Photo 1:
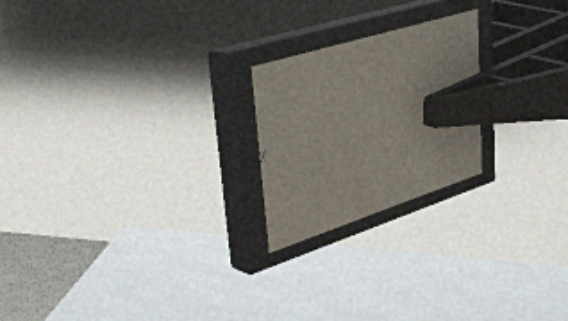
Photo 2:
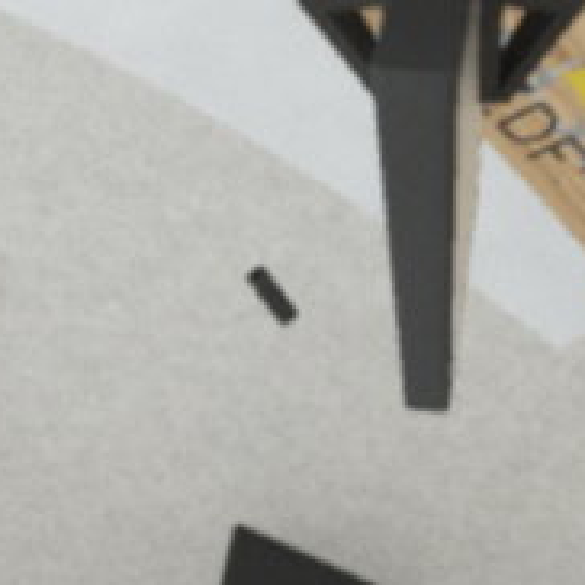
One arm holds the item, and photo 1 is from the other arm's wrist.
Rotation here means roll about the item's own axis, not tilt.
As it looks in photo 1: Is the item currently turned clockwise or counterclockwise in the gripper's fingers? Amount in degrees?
Counterclockwise, 7°
